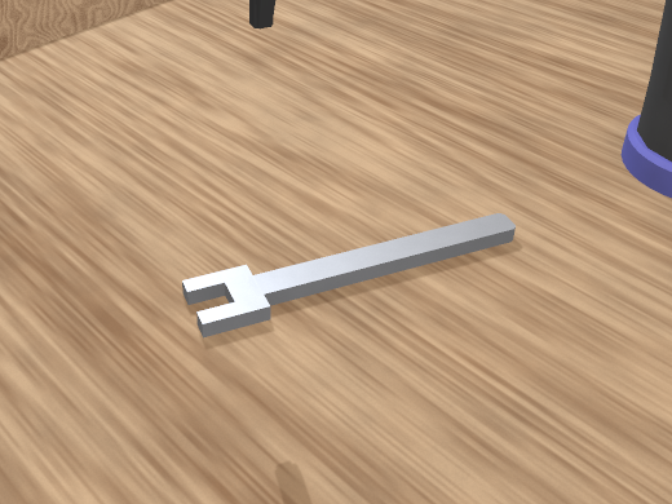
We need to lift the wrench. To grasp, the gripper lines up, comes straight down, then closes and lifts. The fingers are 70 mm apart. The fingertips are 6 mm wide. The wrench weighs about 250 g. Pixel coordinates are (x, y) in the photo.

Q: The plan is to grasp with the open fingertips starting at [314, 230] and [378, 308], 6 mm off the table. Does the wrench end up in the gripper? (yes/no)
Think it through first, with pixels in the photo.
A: Way in: clear.
The fingers overlap it by 3 mm from their tips.
Width at the pads: 15 mm
Once gripped, the pads press on it head-on.
Weight: about 250 g
Center of mass: [344, 269], 1 mm horizontally from the middle of where it's gripped
The pads can hold that.
Answer: yes
